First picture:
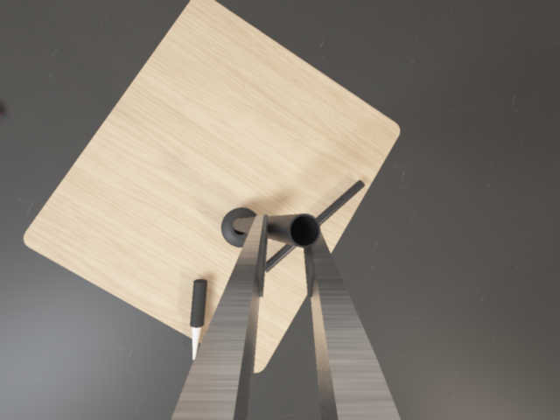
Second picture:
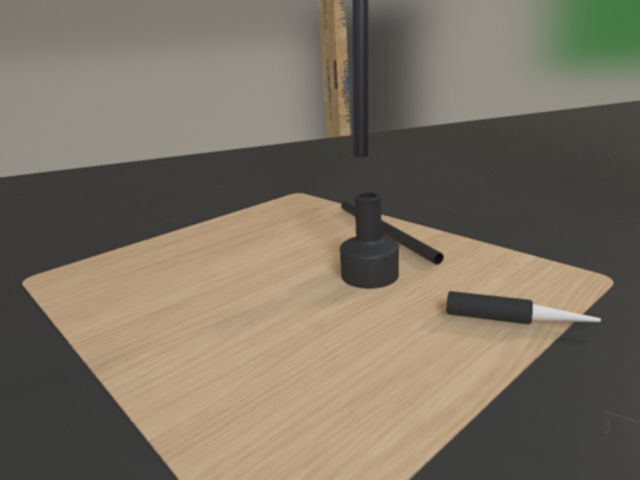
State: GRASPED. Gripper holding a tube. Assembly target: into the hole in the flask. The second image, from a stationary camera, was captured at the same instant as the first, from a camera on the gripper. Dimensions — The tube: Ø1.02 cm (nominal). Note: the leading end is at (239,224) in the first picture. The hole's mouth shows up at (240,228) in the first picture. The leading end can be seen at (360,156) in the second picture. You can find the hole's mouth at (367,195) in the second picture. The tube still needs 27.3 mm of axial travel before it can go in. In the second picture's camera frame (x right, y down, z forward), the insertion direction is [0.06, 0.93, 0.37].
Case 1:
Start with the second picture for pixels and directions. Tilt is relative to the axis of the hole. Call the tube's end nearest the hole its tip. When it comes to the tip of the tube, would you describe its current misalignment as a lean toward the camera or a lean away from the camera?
Toward
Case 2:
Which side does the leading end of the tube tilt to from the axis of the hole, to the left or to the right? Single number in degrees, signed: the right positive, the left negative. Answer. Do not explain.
-2
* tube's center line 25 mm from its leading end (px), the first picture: (243,224)
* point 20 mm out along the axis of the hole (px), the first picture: (239,229)
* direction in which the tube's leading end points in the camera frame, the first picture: [-0.28, 0.04, 0.96]
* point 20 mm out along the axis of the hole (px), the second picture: (366,167)
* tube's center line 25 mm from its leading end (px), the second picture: (360,118)
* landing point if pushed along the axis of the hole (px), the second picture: (361,195)
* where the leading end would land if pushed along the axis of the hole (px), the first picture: (240,224)
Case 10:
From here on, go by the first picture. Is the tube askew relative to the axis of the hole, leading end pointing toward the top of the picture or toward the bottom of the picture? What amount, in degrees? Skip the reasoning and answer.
0 degrees
